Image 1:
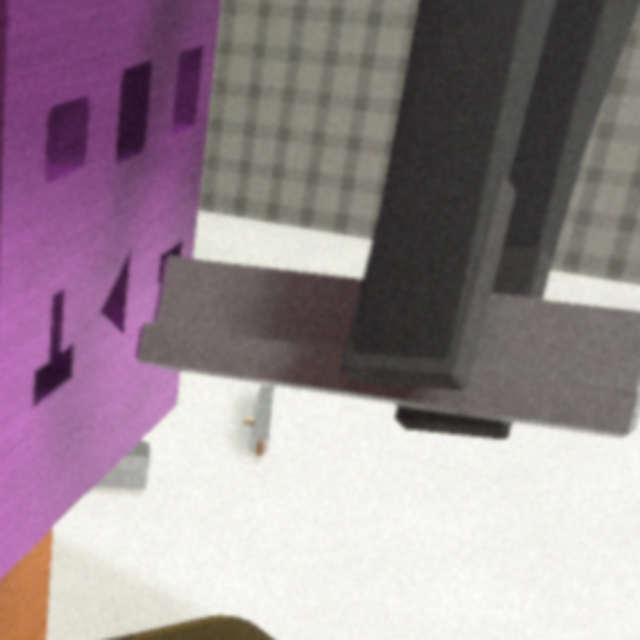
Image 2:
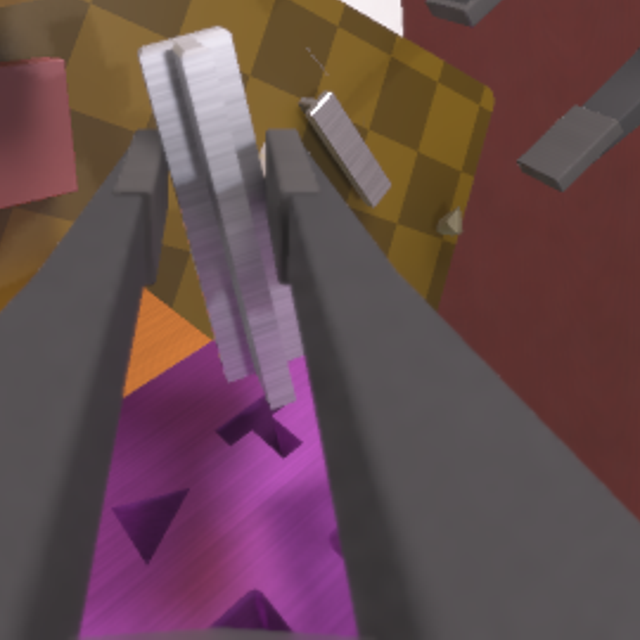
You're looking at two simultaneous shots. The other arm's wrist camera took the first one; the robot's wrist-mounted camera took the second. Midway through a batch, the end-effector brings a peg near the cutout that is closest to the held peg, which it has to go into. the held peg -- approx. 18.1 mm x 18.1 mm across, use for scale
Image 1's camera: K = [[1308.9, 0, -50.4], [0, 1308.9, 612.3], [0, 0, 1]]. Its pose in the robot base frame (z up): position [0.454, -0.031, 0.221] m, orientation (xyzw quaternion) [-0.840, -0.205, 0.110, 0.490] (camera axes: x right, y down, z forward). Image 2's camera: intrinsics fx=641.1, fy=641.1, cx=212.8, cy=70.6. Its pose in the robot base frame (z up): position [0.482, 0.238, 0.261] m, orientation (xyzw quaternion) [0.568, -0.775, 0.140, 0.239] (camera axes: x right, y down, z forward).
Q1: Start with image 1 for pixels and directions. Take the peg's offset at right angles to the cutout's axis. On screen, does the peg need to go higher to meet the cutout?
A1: No
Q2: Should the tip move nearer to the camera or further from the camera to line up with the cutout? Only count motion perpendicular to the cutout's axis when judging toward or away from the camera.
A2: further
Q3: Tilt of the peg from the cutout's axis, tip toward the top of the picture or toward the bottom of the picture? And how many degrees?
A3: down, 1.1°
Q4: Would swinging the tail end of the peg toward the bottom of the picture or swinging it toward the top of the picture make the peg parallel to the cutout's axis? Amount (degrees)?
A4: down, 1.1°
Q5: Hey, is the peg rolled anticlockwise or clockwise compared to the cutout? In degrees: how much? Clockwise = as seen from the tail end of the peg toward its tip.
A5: clockwise, 21.3°
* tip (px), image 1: (157, 311)
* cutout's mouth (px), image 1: (55, 343)
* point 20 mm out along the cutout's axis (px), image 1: (162, 361)
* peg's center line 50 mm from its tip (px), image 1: (465, 353)
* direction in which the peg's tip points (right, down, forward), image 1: [-0.89, -0.22, 0.39]
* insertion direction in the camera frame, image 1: [-0.89, -0.24, 0.39]
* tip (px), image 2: (271, 379)
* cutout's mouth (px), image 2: (268, 428)
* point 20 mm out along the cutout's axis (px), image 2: (248, 354)
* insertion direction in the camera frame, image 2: [0.24, 0.95, 0.21]
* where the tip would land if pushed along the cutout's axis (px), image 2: (290, 449)
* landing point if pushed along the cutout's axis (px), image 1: (59, 296)
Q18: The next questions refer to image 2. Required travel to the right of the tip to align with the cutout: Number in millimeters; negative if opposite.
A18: -3.5
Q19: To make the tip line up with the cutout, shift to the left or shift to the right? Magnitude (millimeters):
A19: left, 3.5 mm
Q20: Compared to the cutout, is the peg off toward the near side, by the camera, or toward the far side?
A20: Toward the near side, 7.7 mm.
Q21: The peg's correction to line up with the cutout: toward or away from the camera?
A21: Away
